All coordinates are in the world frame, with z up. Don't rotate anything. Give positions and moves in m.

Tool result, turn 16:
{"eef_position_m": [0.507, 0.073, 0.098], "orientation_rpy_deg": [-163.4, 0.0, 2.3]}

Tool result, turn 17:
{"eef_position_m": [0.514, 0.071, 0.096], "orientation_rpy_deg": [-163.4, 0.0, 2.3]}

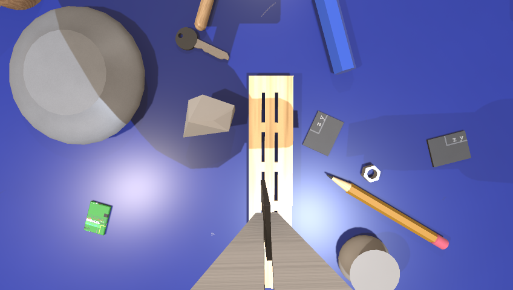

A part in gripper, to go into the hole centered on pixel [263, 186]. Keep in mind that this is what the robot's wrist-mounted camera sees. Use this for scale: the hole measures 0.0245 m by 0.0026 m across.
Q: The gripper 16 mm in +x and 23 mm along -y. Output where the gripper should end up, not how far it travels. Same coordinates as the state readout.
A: [0.530, 0.048, 0.096]
